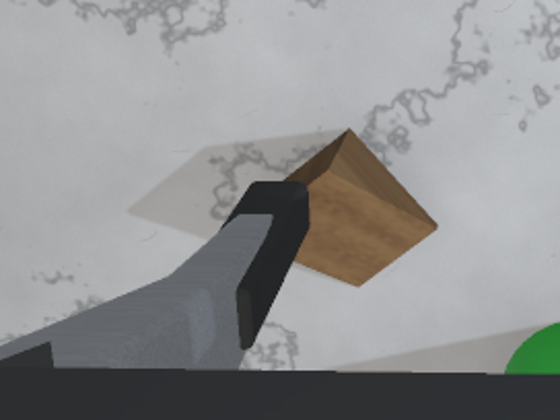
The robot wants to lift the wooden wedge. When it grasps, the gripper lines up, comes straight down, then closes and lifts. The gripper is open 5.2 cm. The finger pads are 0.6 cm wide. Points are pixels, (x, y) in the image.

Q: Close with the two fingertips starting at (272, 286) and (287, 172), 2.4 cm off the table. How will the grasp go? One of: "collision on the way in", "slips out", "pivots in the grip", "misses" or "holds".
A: slips out
